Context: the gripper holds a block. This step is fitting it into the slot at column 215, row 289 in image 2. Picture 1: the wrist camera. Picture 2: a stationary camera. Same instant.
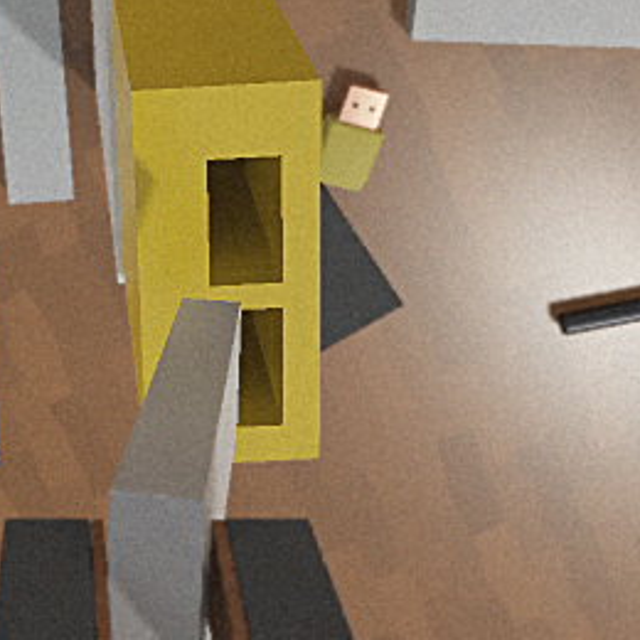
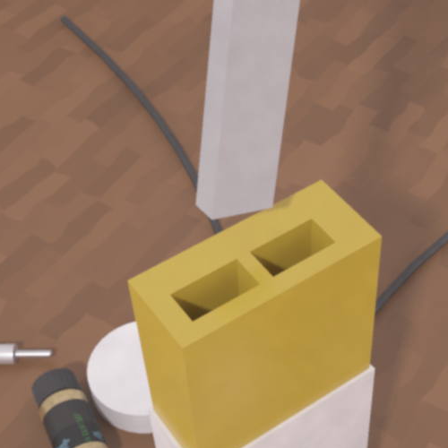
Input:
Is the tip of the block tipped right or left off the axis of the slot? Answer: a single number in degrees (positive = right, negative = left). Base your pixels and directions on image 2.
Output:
-9

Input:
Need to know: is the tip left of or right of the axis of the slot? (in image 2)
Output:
Right

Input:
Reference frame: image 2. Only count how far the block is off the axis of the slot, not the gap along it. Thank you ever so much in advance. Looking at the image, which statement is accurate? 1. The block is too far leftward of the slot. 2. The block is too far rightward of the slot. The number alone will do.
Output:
2

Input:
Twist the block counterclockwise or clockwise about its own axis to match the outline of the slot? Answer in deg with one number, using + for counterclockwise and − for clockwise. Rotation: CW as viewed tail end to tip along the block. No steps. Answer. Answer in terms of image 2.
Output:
4

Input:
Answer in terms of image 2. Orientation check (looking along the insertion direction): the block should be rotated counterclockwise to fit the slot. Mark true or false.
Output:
True

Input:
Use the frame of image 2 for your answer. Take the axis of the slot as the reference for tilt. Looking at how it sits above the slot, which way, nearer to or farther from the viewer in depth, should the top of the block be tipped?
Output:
Toward the viewer

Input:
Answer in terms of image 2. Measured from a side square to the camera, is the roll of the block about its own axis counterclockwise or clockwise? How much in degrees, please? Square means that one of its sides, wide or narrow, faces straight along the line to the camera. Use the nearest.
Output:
Counterclockwise, 34 degrees

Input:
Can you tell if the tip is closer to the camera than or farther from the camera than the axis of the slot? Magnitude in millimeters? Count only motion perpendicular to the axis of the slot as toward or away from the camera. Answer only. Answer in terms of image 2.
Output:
Farther, 14.0 mm

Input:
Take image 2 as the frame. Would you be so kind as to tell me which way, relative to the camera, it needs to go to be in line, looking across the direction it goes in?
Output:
Toward the camera
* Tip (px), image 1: (209, 363)
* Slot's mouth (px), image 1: (247, 369)
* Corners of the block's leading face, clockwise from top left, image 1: (182, 297), (241, 301), (236, 429), (178, 424)
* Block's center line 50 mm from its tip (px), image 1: (182, 477)
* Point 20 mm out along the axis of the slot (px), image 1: (265, 438)
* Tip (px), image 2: (234, 206)
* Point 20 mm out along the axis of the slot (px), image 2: (210, 243)
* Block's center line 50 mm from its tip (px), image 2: (253, 36)
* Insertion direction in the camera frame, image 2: [0.00, 0.66, 0.75]
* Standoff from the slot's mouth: 19.1 mm
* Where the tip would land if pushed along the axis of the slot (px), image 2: (237, 251)
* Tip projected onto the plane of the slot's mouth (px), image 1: (195, 302)
